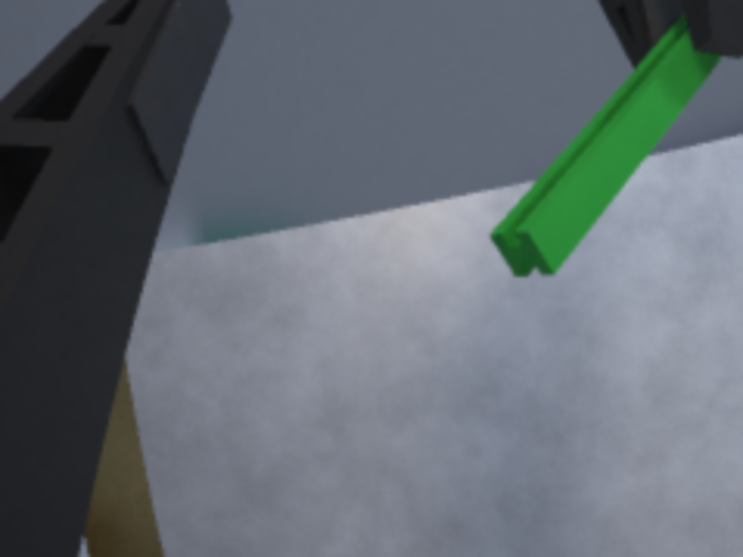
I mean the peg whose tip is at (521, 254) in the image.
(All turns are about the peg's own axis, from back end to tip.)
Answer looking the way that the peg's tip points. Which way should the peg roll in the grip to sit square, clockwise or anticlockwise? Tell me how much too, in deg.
16.6° clockwise

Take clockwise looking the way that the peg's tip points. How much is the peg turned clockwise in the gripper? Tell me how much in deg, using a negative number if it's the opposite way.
-16.6
